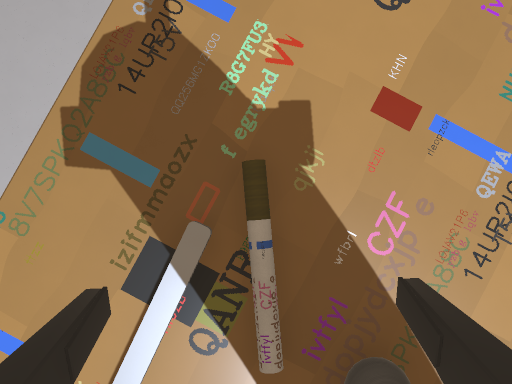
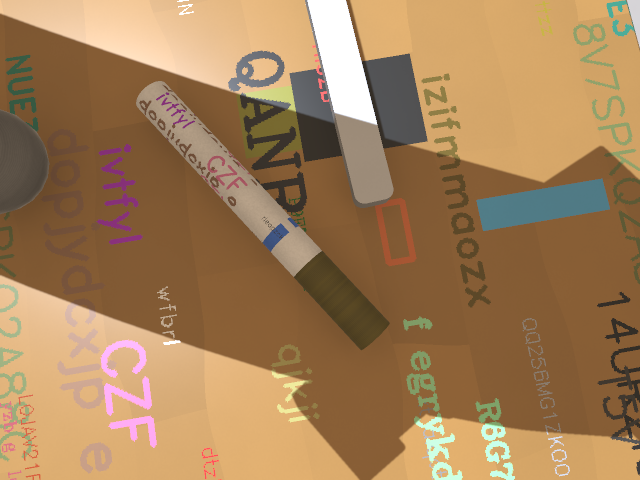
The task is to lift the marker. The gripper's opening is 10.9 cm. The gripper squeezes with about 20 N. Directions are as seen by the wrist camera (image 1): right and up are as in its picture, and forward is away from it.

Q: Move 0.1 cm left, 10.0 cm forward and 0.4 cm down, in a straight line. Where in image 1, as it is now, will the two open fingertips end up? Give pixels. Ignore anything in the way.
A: (164, 265) and (340, 259)

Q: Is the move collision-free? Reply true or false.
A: true
